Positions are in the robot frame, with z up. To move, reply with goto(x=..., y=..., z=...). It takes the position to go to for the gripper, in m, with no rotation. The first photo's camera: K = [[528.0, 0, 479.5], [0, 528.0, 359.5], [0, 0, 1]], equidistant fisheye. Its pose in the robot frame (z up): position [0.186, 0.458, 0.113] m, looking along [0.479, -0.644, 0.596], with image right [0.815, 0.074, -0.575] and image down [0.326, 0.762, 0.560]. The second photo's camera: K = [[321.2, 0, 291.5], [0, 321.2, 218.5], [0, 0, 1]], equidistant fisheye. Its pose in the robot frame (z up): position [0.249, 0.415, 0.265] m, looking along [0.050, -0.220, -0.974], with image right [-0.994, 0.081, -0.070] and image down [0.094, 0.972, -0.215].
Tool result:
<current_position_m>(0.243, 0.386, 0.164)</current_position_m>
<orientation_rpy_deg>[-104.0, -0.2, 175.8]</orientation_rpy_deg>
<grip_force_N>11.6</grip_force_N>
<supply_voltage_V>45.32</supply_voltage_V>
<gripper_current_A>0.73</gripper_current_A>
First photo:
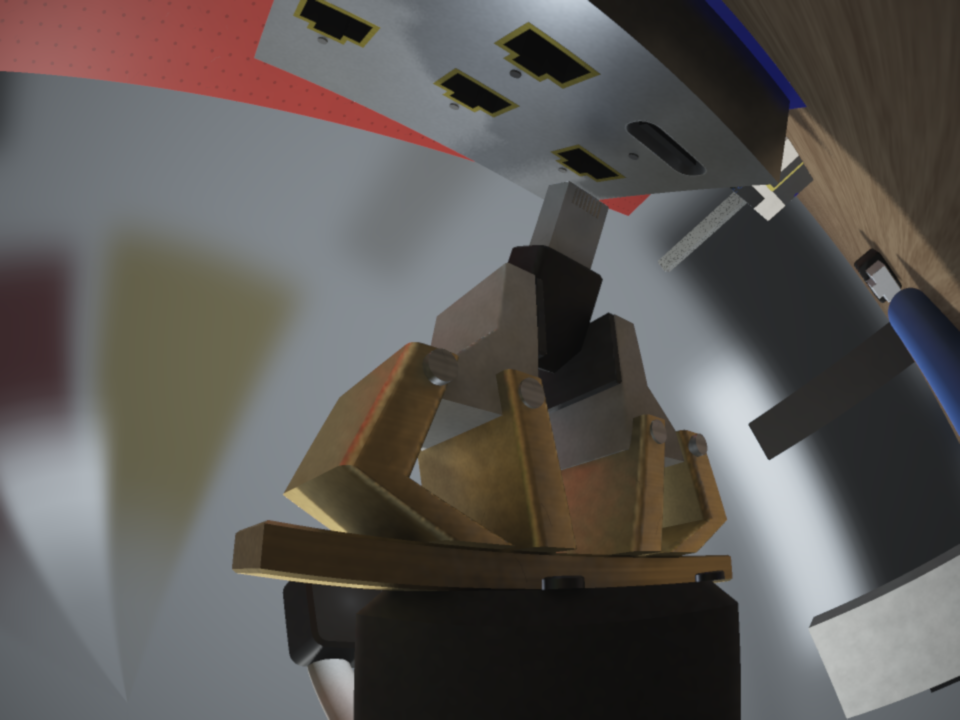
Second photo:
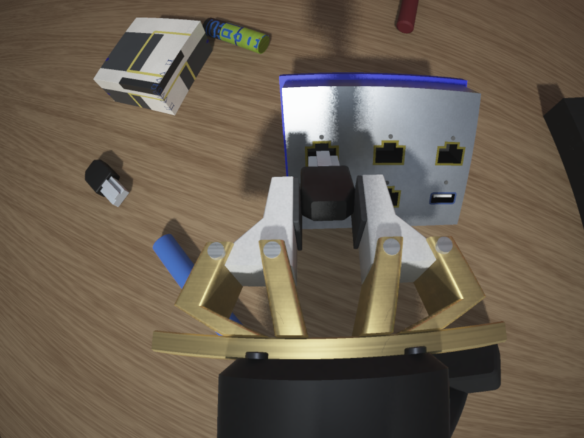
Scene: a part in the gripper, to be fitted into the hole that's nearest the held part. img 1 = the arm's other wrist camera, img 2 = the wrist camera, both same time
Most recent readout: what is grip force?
11.6 N
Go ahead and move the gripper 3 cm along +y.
goto(x=0.243, y=0.416, z=0.164)
